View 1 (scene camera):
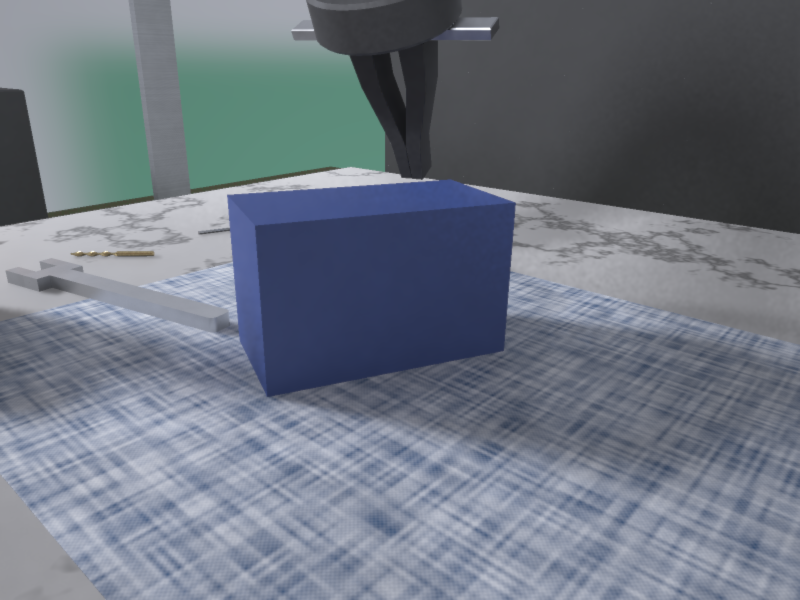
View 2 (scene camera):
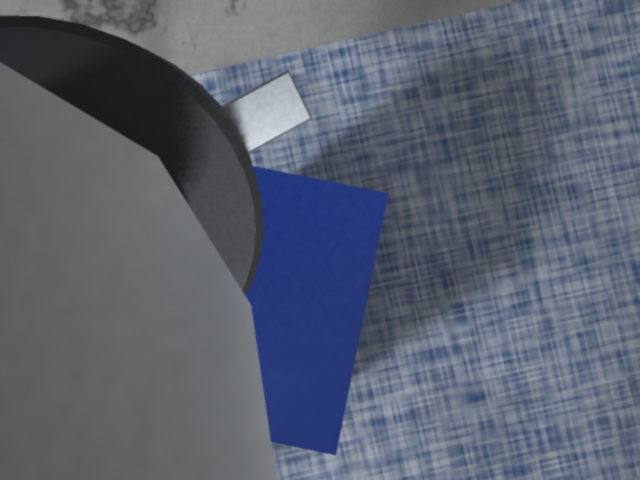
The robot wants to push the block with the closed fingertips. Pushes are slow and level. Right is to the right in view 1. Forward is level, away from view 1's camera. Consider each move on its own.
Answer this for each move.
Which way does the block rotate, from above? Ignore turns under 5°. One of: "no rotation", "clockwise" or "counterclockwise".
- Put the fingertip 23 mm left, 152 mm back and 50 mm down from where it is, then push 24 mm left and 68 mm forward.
clockwise
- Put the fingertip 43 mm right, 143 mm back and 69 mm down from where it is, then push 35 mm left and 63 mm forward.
counterclockwise
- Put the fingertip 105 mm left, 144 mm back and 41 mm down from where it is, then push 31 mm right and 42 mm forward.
clockwise
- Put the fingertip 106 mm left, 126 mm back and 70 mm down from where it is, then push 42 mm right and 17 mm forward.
no rotation
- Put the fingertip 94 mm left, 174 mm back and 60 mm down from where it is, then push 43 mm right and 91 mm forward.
clockwise
